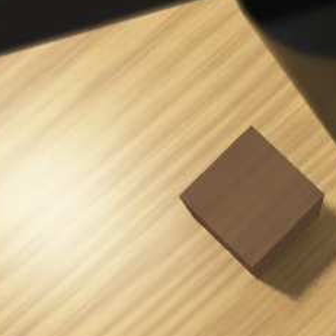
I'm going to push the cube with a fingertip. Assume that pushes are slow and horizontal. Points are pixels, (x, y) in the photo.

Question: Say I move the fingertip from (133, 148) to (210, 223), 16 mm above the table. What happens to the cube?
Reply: It slides, and turns counterclockwise by about 40° (seen from above).
